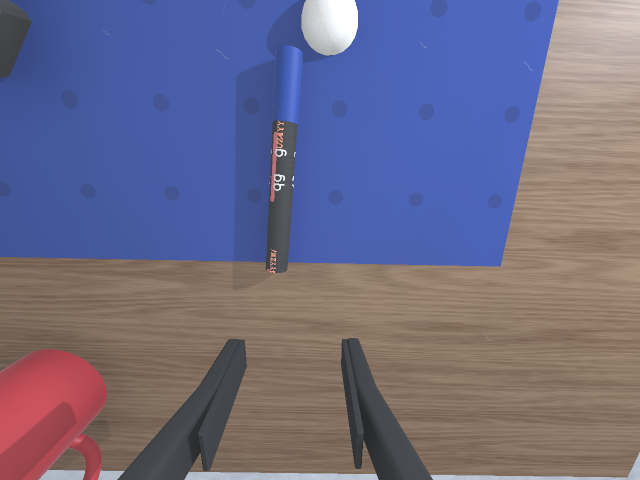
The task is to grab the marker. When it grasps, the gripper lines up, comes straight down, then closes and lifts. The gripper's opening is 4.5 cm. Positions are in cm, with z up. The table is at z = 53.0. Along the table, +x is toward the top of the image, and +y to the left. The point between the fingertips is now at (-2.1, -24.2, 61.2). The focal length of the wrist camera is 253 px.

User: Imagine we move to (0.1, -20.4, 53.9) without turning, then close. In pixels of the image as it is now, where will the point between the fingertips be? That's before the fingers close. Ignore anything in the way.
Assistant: (248, 259)

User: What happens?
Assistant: A finger hits the marker on the way in.
